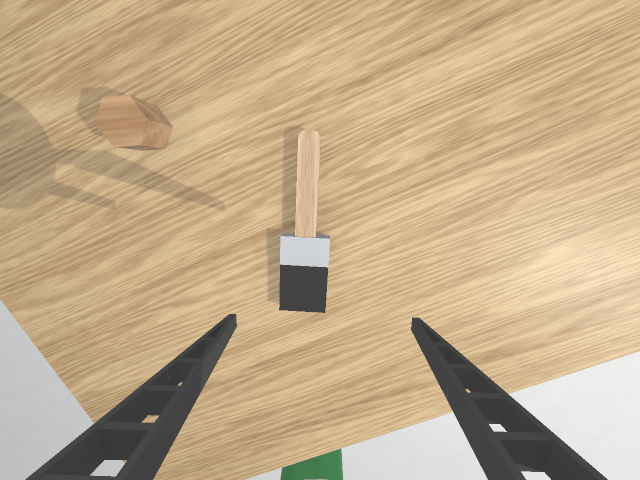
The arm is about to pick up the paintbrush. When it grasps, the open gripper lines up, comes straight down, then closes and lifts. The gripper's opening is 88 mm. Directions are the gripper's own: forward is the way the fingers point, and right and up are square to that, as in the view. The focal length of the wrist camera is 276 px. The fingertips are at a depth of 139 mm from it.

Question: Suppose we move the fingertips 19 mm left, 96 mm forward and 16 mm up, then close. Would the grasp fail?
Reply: Yes

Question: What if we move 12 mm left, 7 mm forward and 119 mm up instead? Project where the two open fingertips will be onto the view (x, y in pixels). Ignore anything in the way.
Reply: [197, 60] and [403, 61]

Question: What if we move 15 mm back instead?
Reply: [226, 337] and [421, 340]

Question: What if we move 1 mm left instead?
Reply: [234, 320] and [408, 323]

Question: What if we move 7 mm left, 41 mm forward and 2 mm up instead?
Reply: [244, 284] and [380, 286]

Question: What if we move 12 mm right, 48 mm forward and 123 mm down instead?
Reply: [280, 430] and [394, 433]

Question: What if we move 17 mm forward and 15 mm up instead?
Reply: [244, 279] and [404, 282]

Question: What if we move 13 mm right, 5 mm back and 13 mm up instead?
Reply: [258, 302] and [444, 305]

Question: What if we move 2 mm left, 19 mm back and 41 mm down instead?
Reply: [225, 420] and [413, 425]
